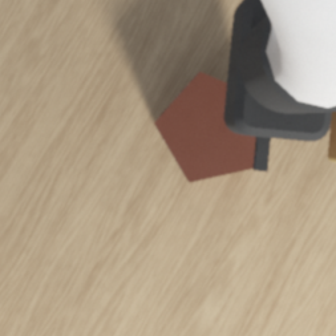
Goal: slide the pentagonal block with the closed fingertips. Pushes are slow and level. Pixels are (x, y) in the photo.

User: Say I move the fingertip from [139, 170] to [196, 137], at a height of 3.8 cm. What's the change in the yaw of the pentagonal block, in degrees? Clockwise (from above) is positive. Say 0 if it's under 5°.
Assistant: 0
